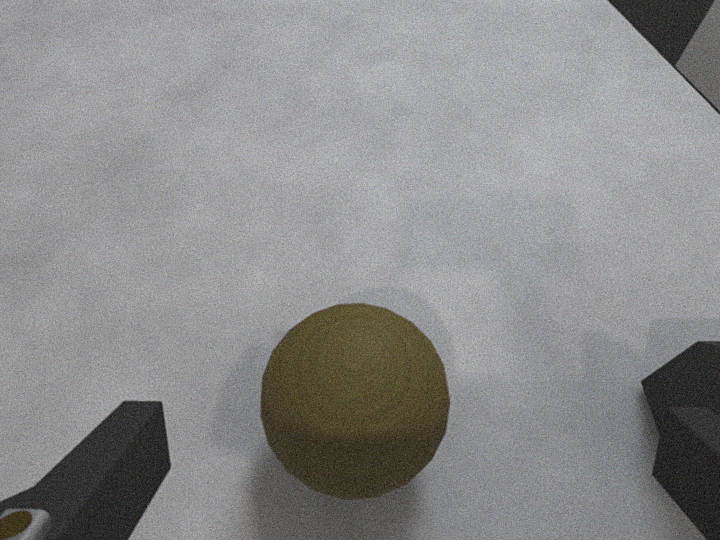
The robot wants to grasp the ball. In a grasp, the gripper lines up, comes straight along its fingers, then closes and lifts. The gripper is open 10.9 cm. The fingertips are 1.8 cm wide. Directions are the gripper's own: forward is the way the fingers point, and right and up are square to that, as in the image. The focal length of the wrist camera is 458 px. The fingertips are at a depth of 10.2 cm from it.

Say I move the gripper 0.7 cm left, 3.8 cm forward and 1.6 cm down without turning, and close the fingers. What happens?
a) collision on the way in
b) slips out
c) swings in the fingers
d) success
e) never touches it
d

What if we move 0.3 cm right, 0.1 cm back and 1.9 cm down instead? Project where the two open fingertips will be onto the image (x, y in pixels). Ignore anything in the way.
(187, 509) and (658, 516)

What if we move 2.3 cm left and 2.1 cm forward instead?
(114, 385) and (521, 390)
